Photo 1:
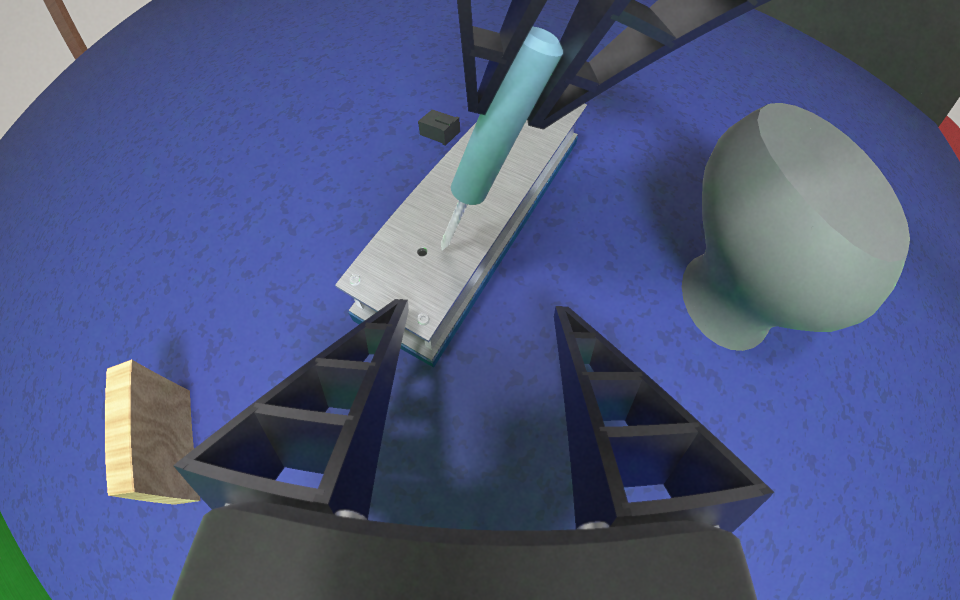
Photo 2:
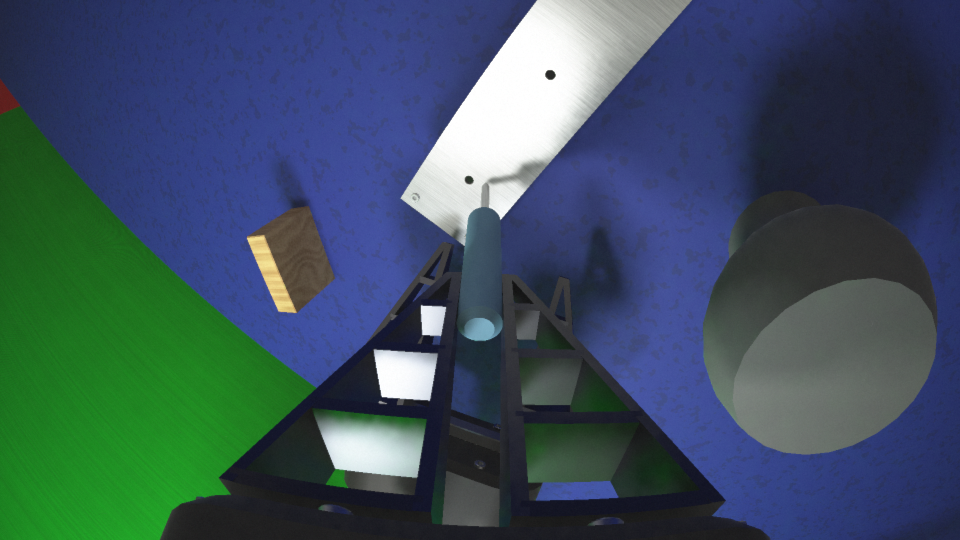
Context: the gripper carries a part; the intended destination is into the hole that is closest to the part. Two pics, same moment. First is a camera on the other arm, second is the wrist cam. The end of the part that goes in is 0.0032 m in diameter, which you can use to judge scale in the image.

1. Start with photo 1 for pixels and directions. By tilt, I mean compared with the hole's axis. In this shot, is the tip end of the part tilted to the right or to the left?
It's tilted to the left.
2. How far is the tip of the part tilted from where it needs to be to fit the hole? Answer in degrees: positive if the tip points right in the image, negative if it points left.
-14°
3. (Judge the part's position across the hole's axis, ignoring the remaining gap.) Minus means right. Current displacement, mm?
-7.5 mm
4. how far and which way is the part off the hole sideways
7.5 mm right
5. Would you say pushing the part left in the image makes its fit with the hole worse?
No
